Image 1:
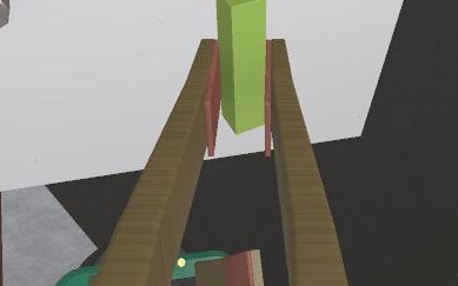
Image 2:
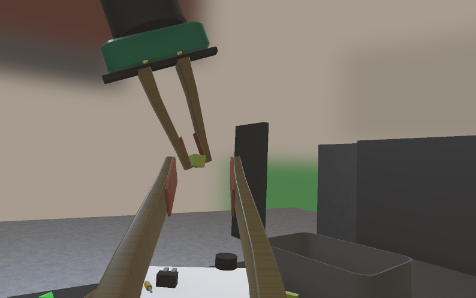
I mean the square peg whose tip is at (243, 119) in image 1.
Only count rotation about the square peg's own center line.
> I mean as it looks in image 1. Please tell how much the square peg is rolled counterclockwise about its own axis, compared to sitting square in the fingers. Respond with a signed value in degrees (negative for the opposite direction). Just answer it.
+28.7
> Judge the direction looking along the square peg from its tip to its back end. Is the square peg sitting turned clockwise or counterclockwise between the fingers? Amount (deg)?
28.7 degrees clockwise
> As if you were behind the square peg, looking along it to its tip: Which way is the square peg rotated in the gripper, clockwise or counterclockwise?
Counterclockwise
